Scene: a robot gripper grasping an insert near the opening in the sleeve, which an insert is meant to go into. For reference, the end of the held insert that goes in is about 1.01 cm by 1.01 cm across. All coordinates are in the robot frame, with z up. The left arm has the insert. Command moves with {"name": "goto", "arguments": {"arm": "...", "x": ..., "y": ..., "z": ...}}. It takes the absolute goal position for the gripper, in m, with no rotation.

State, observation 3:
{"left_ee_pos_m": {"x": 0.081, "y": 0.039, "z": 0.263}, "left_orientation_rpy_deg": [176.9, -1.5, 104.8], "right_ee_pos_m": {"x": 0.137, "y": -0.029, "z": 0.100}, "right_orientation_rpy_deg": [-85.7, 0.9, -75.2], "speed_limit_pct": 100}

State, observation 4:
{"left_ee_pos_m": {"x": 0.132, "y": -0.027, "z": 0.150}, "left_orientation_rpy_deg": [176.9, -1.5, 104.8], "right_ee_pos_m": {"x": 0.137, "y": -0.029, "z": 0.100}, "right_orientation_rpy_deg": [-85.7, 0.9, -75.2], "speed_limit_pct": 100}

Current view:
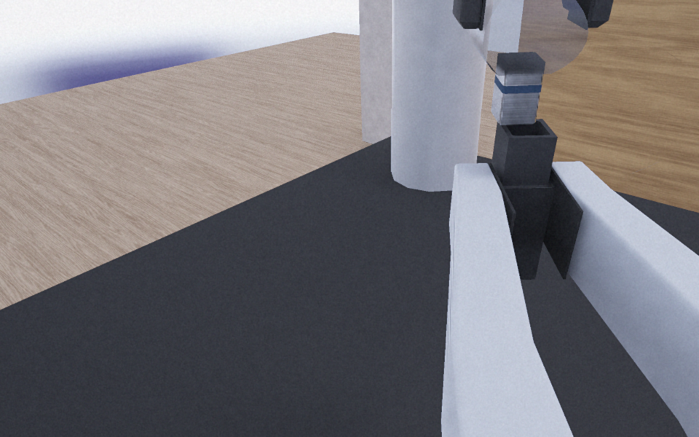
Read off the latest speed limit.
100%
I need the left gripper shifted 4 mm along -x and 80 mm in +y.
{"name": "goto", "arguments": {"arm": "left", "x": 0.128, "y": 0.053, "z": 0.150}}
